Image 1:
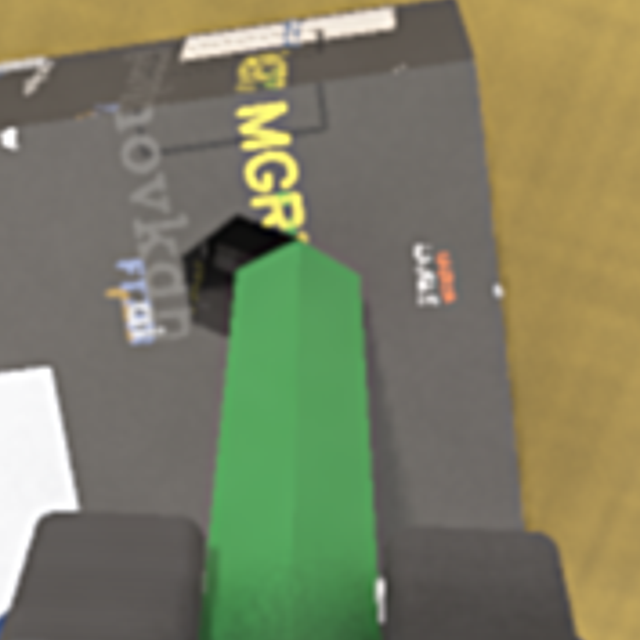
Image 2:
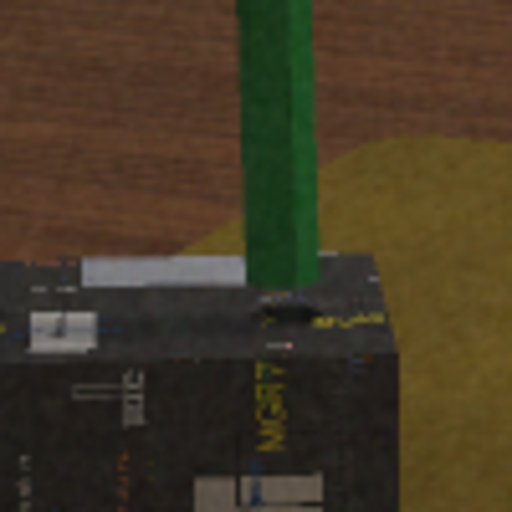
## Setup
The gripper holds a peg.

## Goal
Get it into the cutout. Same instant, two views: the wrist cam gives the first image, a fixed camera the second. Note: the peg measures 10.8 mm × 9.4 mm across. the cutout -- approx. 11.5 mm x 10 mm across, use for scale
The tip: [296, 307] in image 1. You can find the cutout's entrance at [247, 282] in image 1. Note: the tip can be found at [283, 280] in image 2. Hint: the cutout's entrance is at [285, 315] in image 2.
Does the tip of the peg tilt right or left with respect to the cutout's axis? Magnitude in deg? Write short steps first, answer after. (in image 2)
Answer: Tip at [283, 280]
30 mm back along its center line: [276, 80]
If it were straight, that would be at [282, 79]
The difference has a component of 5.4 px left
At about 7.02 px/mm, that's 5.4 / 7.02 = 0.8 mm
Its tail end leans asin(0.8 / 30) = 2° that way, so its tip points right
So: 2 degrees right

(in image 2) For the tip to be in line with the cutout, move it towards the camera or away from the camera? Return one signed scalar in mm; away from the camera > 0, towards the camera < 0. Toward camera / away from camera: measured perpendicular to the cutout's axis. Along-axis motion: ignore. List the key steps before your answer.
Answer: Image 2: tip at [283, 280], cutout at [285, 315]
Image 1: tip at [296, 307], cutout at [247, 282]
Let g be the gap along the axis, d the offset away from image 2's camera, and s the offset to the right in image 2
s ≈ -0.4 mm
In image 2 it looks 5.0 mm out along the axis: 0.96 g + 0.29 d = 5.0
In image 1 it looks 4.0 mm across the axis (right is positive): -0.98 d - 0.21 s = 4.0
Solving: g = 6.4 mm, d = -4.0 mm
So: 4.0

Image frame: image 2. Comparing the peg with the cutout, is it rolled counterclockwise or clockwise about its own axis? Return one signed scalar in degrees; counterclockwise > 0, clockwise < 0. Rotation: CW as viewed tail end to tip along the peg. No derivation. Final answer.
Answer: -10

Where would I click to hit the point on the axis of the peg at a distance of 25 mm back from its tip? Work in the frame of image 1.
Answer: [293, 430]

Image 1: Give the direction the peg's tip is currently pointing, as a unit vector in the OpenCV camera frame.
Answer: [0.05, -0.44, 0.89]

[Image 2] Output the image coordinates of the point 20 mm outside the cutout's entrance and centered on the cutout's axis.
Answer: [285, 183]

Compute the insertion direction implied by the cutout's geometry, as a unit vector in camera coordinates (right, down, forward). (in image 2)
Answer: [-0.02, 0.97, 0.23]

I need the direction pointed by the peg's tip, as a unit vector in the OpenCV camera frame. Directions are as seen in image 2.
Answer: [0.00, 0.97, 0.24]

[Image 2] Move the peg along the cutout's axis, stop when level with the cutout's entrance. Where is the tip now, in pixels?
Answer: [283, 323]

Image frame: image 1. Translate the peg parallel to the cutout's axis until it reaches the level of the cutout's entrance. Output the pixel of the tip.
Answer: [297, 282]
